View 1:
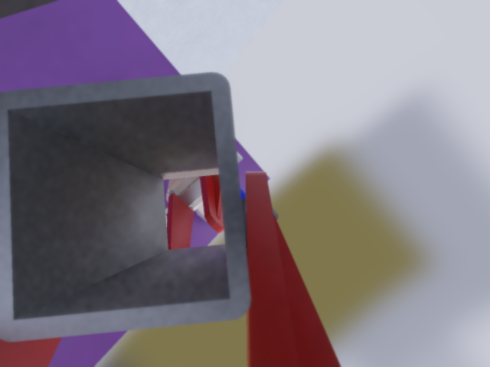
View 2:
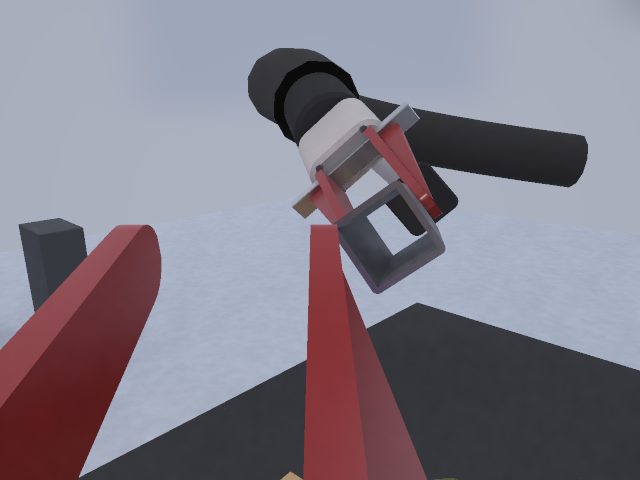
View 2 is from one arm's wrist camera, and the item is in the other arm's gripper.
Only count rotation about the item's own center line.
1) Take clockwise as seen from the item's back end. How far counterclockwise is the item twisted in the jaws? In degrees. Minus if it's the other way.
5

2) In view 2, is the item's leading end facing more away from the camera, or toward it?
Toward
